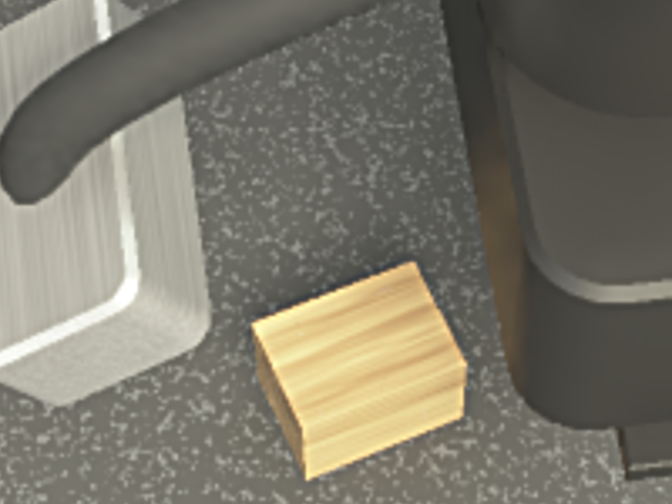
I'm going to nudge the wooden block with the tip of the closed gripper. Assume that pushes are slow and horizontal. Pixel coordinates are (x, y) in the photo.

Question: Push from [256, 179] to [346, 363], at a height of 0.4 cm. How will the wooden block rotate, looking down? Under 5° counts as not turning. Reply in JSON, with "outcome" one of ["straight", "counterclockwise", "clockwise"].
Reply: {"outcome": "straight"}
